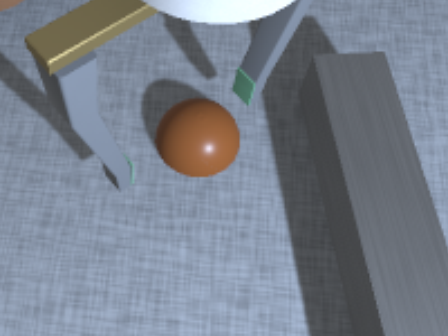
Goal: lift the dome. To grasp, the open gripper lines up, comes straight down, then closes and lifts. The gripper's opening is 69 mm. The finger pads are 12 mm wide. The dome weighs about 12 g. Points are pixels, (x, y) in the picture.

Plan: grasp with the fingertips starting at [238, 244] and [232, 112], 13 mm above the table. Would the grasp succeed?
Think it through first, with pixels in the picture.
Way in: a finger hits the dome at [221, 107].
Answer: No.
